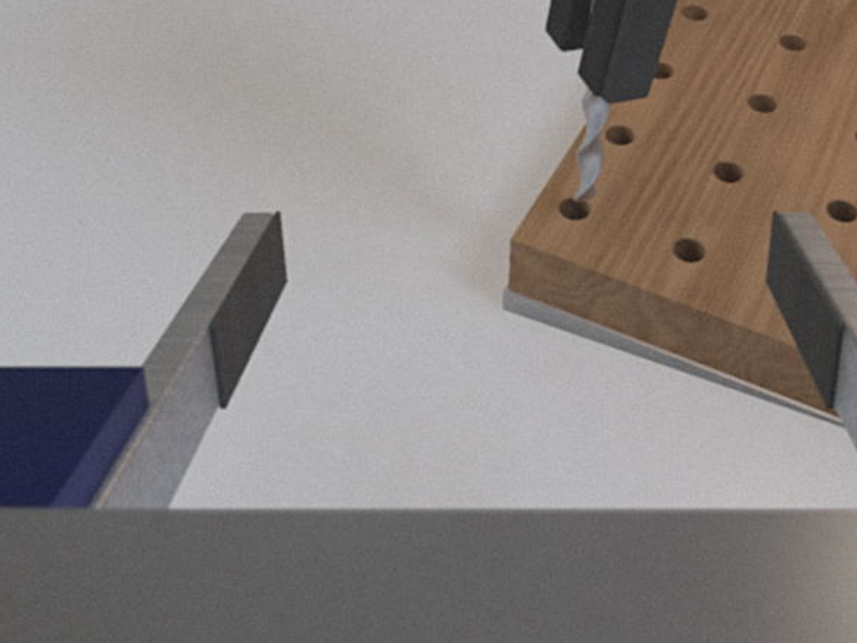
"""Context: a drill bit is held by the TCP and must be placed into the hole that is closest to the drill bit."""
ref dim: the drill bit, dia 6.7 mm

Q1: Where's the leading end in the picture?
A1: (585, 196)

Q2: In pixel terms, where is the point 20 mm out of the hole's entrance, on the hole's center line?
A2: (580, 151)

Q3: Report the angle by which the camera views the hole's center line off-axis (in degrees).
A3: 43.8 degrees

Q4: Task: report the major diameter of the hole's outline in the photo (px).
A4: 31 px

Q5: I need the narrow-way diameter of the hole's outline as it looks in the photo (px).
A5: 23 px

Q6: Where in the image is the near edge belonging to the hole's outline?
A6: (573, 219)

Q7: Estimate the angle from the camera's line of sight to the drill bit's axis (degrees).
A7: 44.5 degrees

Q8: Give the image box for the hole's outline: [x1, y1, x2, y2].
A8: [559, 196, 590, 219]

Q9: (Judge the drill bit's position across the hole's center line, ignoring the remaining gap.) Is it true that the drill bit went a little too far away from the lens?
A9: No

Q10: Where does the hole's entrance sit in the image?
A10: (574, 207)

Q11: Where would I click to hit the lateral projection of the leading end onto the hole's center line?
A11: (577, 184)

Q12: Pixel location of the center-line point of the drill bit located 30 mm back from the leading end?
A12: (595, 105)

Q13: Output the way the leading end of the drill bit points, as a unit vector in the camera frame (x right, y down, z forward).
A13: [-0.04, 0.65, 0.76]

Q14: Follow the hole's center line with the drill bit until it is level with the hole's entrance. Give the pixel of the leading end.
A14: (582, 219)
